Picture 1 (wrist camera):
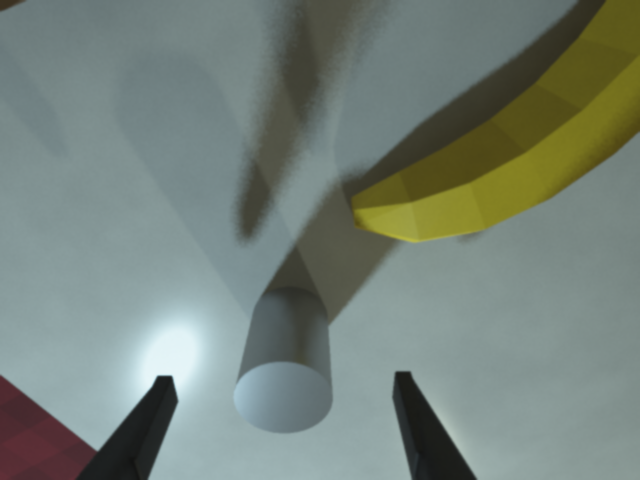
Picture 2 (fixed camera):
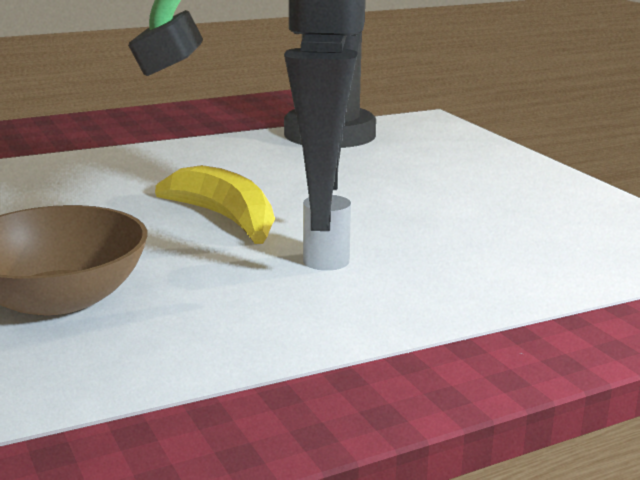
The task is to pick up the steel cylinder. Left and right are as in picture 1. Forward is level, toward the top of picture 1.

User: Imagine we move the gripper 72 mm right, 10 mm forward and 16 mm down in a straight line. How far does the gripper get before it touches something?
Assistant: About 21 mm
